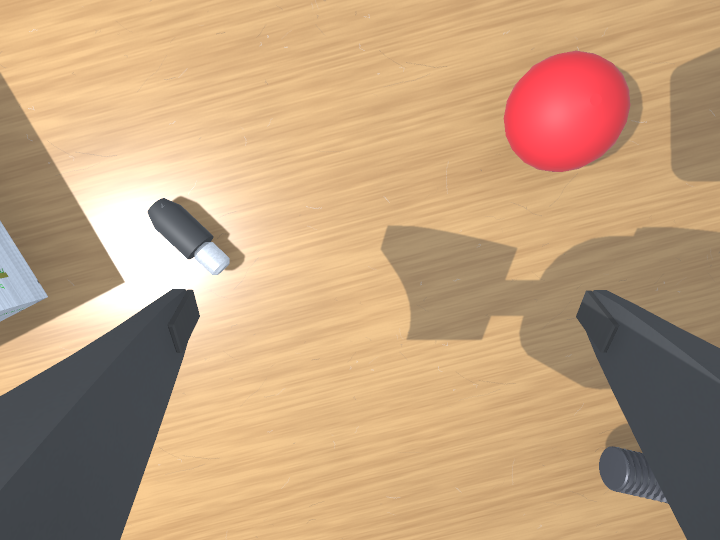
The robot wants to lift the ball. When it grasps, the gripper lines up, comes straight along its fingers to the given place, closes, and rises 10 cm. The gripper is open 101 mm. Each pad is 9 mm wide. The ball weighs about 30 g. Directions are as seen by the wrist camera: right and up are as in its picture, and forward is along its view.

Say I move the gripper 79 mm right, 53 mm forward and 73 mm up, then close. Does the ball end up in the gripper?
Yes.

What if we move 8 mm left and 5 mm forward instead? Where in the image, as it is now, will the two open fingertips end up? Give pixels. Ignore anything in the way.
(176, 301) and (541, 302)

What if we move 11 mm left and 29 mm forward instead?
(196, 295) and (500, 296)

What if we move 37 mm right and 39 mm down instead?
(337, 451) and (718, 449)

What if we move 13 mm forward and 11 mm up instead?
(214, 262) and (557, 263)
